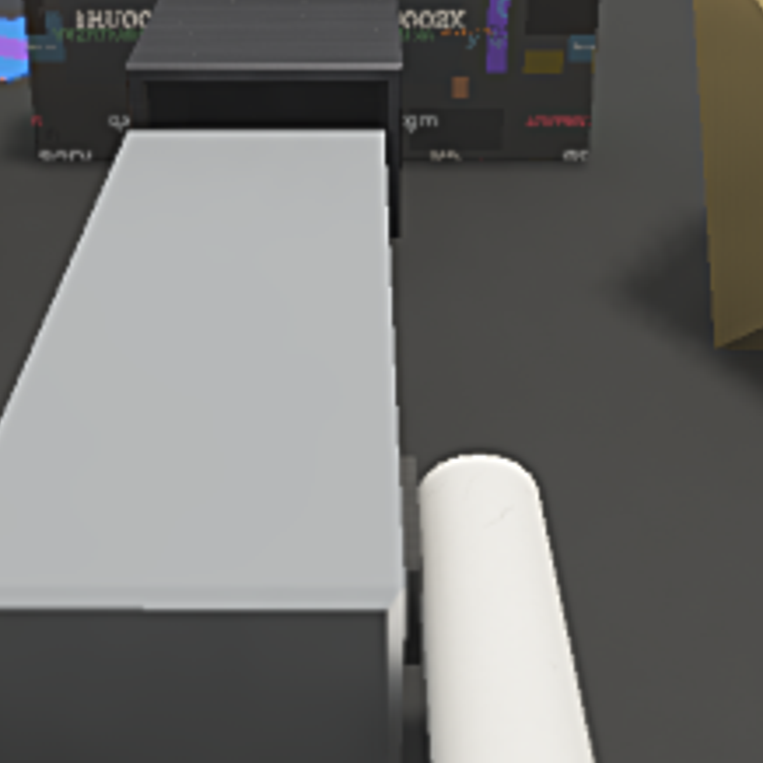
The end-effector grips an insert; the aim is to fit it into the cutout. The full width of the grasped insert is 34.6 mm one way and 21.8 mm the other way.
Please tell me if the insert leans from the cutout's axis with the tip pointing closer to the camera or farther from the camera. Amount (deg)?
0°
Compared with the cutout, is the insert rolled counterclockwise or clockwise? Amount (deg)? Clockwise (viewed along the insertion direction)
0°
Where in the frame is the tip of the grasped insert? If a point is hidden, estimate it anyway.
(259, 201)
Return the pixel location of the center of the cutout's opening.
(266, 155)
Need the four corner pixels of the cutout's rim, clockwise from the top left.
(146, 85), (382, 85), (381, 222), (154, 222)
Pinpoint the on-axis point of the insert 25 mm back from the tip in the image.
(245, 281)
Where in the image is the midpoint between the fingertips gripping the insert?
(207, 503)
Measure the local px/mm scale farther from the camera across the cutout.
6.2
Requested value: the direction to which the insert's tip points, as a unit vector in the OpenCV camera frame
[0.00, -0.40, 0.92]
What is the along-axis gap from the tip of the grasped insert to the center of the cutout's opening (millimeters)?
18.0
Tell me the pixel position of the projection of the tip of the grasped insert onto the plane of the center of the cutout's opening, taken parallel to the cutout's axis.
(266, 154)
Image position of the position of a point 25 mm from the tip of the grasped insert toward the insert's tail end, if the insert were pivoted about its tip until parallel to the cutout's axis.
(246, 281)
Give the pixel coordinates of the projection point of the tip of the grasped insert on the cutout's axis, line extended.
(258, 202)
